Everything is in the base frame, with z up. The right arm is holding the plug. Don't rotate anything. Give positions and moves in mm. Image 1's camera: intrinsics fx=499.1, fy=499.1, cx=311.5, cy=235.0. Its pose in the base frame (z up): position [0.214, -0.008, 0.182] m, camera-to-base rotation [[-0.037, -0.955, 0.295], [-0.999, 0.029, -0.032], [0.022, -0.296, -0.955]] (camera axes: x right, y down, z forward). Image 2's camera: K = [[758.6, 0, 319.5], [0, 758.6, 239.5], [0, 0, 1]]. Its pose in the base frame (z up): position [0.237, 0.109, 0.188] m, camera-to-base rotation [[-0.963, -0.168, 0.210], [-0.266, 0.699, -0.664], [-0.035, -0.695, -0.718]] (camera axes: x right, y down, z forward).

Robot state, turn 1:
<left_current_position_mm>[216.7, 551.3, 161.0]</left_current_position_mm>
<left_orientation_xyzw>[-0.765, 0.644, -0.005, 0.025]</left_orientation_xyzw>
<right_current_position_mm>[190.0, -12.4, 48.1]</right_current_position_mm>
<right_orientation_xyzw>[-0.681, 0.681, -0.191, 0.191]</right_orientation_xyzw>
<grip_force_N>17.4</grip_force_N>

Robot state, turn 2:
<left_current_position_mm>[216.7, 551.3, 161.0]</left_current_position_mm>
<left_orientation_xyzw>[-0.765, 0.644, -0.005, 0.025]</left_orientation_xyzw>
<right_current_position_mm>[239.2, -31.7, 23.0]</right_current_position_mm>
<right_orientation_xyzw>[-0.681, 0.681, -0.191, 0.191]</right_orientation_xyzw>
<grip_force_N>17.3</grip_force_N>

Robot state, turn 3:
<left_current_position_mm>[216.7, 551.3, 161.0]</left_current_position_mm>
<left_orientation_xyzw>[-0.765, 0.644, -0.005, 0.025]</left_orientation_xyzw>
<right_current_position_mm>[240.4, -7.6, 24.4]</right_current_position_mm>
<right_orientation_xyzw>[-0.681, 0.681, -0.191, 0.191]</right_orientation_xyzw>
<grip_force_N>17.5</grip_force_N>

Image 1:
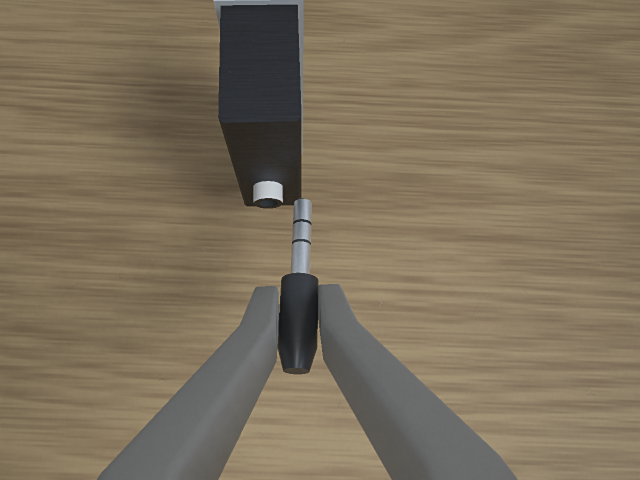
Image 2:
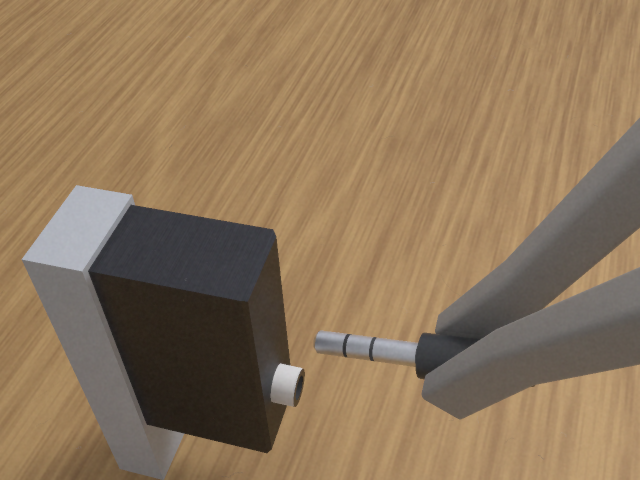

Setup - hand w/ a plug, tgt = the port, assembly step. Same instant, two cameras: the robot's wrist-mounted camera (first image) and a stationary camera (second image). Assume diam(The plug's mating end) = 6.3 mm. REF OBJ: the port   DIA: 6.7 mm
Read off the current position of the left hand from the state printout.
[216.7, 551.3, 161.0]

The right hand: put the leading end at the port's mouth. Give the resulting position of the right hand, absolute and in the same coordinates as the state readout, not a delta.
[242.0, 4.9, 19.5]
